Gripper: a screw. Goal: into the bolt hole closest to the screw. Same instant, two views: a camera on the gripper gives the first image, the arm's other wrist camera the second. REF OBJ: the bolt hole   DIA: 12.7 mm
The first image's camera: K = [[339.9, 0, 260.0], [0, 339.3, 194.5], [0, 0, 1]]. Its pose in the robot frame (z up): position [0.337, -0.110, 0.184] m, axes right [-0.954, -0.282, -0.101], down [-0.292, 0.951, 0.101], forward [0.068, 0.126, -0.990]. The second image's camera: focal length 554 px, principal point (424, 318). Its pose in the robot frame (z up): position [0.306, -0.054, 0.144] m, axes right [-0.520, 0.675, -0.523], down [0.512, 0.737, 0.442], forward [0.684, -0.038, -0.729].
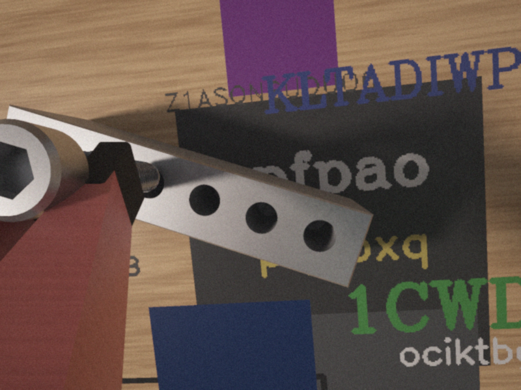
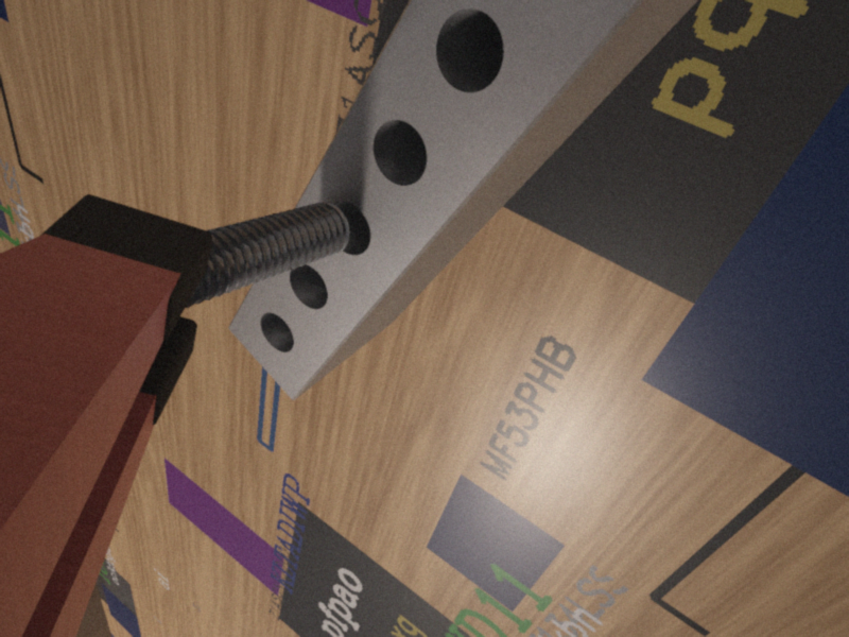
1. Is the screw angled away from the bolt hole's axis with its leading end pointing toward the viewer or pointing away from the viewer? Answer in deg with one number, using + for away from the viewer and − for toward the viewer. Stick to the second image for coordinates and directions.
2.3

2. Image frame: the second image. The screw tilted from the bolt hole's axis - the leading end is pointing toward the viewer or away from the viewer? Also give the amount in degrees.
2.3° away

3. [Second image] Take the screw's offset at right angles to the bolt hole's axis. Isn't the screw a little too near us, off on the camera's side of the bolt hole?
No

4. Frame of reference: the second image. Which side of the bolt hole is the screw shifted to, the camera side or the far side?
The far side, 2 mm.

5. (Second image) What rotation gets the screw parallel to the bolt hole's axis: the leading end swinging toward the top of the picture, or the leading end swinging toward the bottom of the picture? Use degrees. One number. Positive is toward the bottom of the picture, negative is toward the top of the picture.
-6.5

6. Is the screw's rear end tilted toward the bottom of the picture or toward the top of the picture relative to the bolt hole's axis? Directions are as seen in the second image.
Up
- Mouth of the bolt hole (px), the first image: (148, 183)
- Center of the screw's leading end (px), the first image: (145, 177)
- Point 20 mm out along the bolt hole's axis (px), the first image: (124, 186)
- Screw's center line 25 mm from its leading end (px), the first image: (118, 175)
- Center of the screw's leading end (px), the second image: (330, 227)
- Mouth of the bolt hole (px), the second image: (348, 228)
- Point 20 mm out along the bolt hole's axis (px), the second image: (285, 261)
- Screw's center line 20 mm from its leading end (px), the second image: (260, 248)
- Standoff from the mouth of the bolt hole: 3 mm
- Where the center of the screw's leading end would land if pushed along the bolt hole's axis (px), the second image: (339, 222)
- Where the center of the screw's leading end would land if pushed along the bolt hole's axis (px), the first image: (148, 176)
